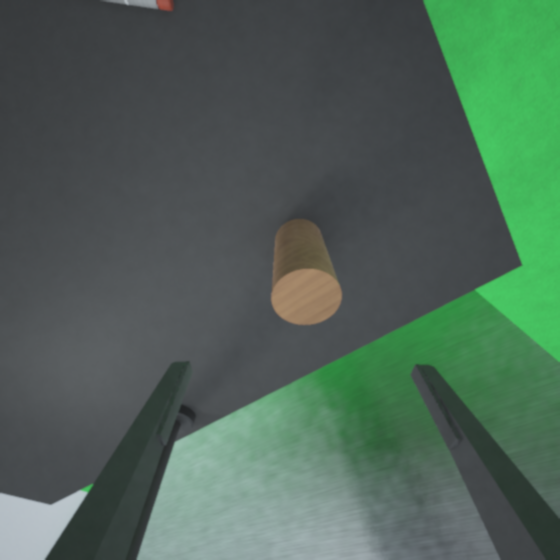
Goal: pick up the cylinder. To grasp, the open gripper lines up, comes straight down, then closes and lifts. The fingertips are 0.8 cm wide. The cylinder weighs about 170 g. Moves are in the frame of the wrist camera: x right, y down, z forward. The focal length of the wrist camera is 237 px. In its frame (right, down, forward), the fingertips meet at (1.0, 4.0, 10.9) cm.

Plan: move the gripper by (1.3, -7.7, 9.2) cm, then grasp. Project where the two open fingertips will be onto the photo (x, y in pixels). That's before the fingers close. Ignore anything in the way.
(247, 236) and (367, 237)

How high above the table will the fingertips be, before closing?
8.0 cm

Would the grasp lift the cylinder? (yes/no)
no

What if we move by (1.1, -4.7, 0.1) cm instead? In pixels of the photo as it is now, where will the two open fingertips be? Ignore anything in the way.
(216, 264) and (435, 266)

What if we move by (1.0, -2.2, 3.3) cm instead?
(229, 309) and (398, 311)

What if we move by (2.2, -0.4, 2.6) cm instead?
(246, 342) and (424, 344)

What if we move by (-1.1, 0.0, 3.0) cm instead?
(191, 347) and (364, 349)

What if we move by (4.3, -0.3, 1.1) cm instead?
(285, 351) and (485, 354)

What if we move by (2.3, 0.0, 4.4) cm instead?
(252, 341) and (409, 343)

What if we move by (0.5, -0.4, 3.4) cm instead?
(220, 339) and (388, 341)

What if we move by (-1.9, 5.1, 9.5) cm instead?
(210, 384) and (327, 386)
